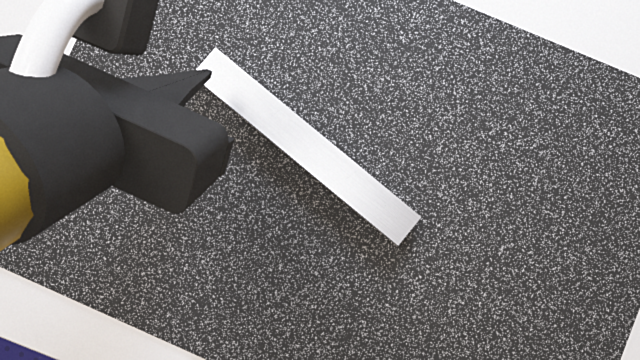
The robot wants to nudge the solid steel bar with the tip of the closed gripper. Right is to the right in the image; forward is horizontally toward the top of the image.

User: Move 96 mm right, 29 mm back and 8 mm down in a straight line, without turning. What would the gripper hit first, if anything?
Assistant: Nothing
